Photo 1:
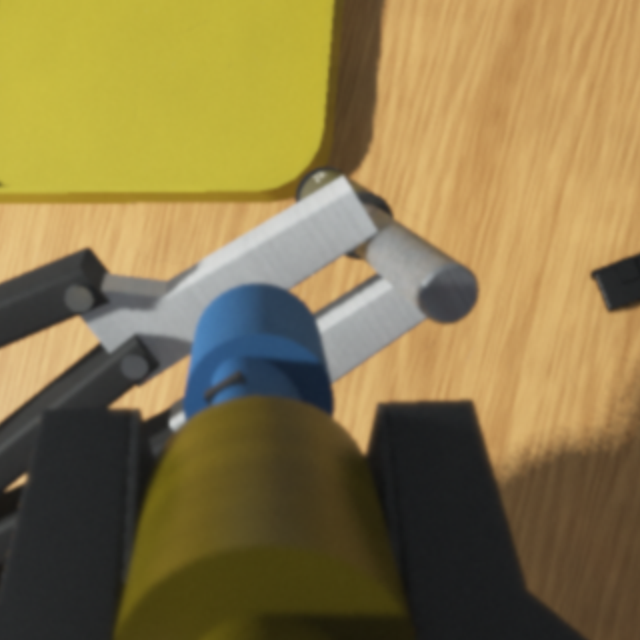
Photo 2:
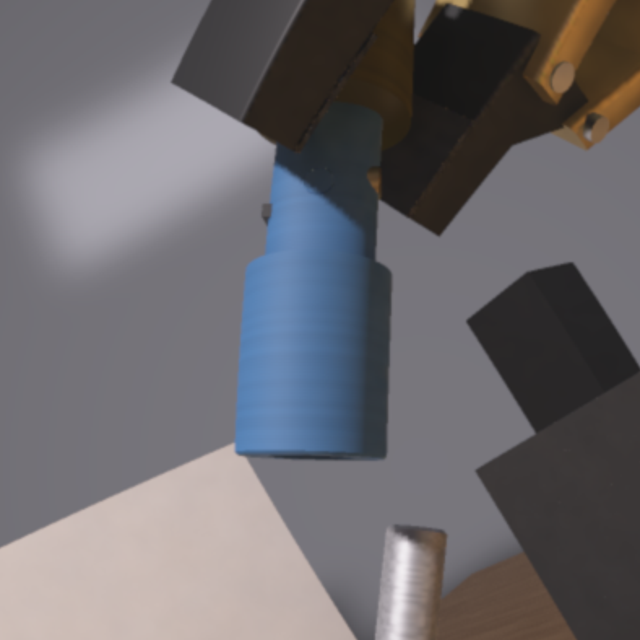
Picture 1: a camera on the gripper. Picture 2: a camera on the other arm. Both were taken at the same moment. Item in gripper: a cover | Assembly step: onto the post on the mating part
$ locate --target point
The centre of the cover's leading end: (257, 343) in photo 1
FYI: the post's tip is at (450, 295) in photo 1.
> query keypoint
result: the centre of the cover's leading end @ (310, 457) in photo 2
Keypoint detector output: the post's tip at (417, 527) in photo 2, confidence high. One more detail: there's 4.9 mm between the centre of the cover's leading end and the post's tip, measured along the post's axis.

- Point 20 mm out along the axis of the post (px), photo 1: (508, 340)
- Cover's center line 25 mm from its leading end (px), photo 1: (259, 420)
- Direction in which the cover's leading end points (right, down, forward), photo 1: [-0.03, -0.39, 0.92]
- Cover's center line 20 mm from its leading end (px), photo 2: (318, 284)
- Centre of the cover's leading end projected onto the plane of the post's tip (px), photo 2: (305, 501)
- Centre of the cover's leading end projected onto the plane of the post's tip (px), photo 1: (252, 332)
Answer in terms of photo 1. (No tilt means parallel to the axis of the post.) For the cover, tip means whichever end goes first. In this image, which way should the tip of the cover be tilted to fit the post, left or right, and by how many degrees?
Left, 8 degrees
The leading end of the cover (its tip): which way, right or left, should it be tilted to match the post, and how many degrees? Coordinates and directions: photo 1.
Left, 8°
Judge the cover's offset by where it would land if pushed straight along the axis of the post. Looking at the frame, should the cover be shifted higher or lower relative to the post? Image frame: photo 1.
Higher
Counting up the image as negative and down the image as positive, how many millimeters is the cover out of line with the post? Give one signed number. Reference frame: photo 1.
+3.9 mm
